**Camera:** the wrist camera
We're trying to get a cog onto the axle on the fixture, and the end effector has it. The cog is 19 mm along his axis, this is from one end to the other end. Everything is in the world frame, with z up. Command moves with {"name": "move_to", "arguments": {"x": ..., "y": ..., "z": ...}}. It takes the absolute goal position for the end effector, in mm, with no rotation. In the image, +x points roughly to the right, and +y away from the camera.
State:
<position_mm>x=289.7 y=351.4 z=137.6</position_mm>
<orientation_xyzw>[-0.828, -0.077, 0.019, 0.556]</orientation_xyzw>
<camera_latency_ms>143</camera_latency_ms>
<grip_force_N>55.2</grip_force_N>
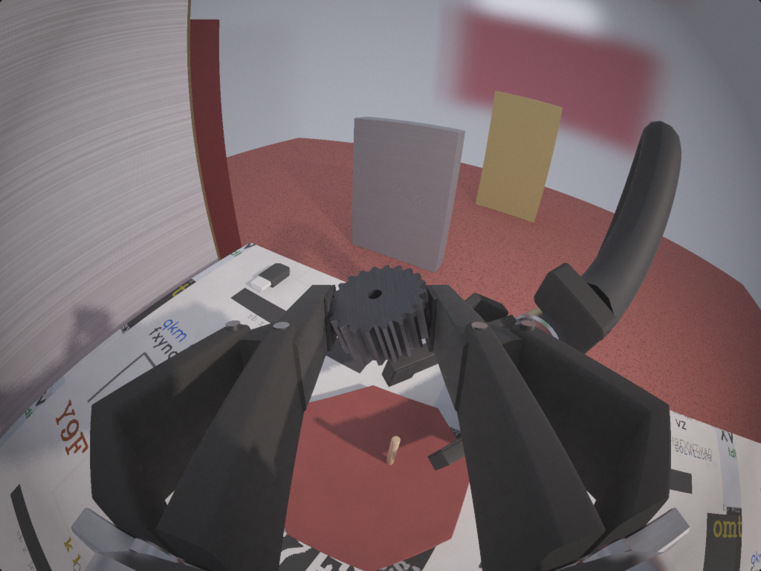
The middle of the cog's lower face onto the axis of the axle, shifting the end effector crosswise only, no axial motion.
{"name": "move_to", "arguments": {"x": 303.5, "y": 336.8, "z": 137.6}}
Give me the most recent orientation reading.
[-0.828, -0.077, 0.019, 0.556]
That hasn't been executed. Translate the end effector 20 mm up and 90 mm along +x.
{"name": "move_to", "arguments": {"x": 379.7, "y": 351.4, "z": 157.6}}
